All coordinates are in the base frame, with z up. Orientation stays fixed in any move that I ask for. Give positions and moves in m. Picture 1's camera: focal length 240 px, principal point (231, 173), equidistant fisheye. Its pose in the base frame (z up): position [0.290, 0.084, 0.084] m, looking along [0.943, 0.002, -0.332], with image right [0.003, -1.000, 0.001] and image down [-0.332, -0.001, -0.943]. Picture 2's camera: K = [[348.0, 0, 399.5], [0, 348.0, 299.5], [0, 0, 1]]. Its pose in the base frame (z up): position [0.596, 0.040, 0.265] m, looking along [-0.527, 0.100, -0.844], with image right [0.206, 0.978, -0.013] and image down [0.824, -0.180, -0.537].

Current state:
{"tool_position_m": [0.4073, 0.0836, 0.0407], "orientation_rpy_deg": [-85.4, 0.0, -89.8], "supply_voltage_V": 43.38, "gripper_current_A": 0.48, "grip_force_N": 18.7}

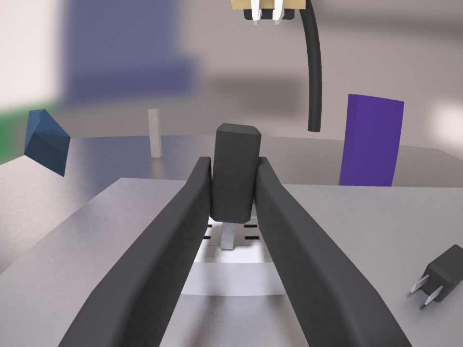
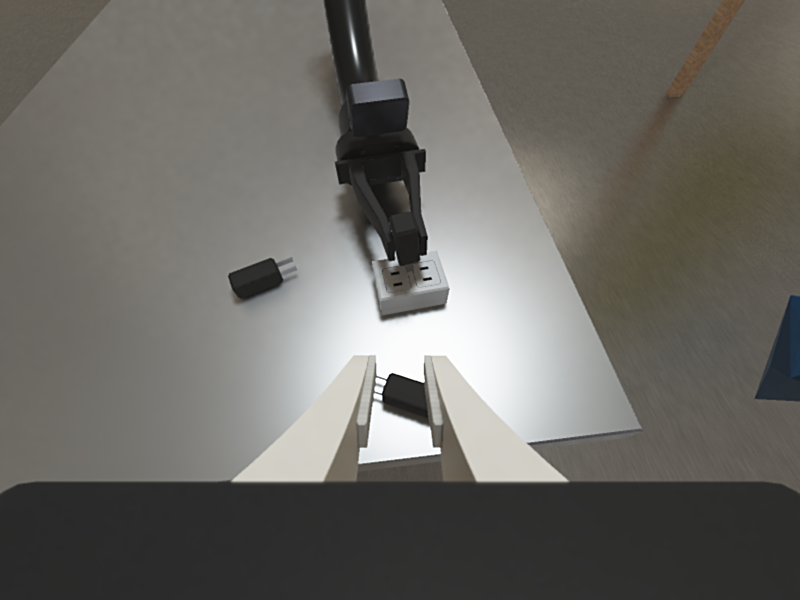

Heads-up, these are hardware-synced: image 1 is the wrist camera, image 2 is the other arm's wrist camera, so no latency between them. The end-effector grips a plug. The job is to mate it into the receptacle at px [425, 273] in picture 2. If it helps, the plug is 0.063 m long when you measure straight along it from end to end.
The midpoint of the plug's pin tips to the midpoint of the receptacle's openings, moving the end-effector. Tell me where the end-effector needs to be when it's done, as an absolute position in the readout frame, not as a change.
[0.4195, 0.0970, 0.0398]

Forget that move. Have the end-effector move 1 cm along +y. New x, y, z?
[0.4073, 0.0936, 0.0407]
